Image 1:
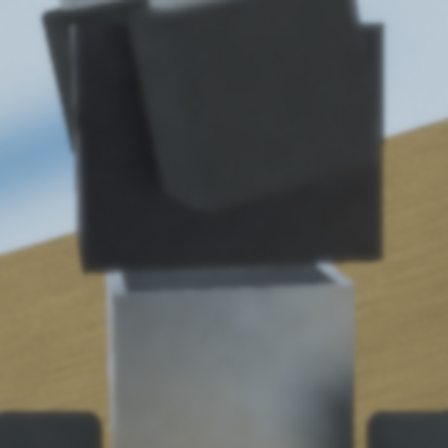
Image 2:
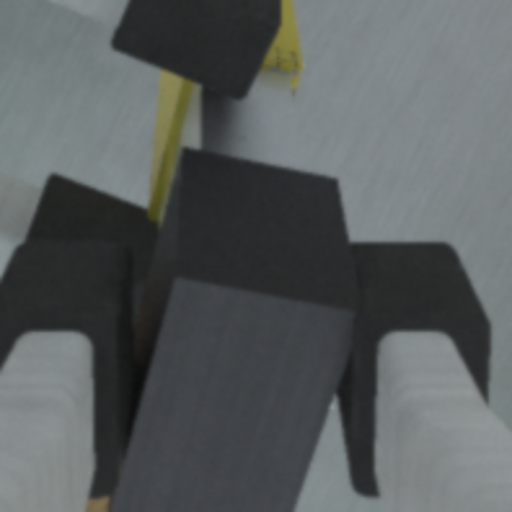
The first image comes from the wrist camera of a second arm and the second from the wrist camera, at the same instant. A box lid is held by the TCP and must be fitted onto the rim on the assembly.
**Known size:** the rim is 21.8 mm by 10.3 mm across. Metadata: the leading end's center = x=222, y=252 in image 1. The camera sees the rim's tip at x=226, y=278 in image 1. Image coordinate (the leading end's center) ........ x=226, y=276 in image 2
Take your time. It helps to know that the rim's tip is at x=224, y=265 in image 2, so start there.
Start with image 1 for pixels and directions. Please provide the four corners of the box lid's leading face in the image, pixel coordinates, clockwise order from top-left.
x=76, y=244, x=339, y=233, x=382, y=262, x=81, y=275
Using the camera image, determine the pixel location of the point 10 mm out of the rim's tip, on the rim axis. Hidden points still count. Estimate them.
x=225, y=171
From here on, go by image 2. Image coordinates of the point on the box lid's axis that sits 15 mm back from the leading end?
x=228, y=379
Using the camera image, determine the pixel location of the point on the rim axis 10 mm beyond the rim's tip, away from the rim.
x=225, y=328
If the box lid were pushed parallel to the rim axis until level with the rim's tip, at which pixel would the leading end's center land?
x=226, y=262
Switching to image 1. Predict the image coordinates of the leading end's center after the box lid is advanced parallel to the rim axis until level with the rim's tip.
x=222, y=278
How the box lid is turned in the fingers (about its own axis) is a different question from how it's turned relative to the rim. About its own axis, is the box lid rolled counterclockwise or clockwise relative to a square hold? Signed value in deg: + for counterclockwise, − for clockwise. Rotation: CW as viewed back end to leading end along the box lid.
-14
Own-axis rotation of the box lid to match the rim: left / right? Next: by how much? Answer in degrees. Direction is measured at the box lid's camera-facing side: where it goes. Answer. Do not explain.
0 deg
